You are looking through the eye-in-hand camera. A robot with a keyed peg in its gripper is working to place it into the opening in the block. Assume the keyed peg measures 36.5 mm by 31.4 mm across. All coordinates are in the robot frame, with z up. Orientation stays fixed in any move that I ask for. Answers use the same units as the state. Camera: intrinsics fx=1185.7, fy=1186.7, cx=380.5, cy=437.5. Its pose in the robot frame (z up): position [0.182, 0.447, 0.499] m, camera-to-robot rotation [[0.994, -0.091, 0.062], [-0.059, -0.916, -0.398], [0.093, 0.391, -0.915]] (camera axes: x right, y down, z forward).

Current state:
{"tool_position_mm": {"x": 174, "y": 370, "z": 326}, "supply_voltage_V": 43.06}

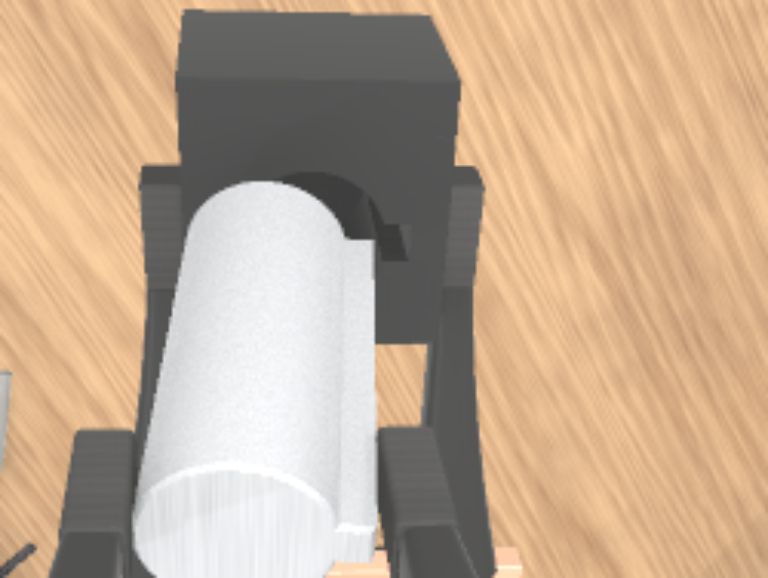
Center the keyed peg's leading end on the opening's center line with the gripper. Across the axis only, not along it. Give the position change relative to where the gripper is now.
{"x": 9, "y": -5, "z": -1}
